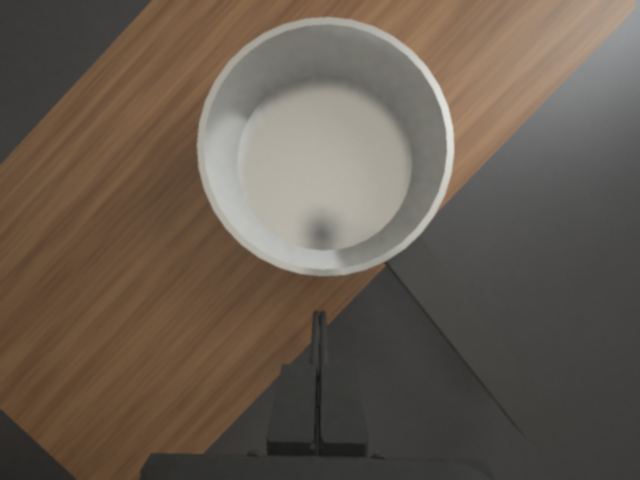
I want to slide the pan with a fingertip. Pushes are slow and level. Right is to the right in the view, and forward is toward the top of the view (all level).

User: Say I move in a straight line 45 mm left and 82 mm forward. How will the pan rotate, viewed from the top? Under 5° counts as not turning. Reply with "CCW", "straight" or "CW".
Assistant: CW
